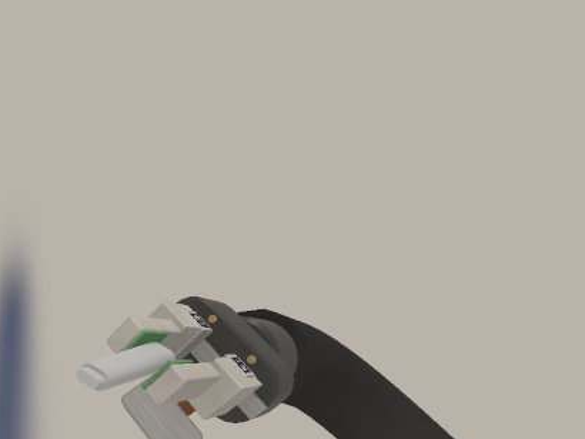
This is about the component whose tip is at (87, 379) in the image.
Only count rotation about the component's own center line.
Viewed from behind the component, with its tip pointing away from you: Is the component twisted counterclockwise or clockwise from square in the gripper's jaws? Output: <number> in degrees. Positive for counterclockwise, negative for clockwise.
-19
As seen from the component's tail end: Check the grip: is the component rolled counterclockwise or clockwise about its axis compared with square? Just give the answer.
Clockwise
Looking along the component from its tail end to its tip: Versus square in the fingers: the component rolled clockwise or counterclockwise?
Clockwise
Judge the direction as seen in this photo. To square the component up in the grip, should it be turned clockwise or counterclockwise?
Clockwise
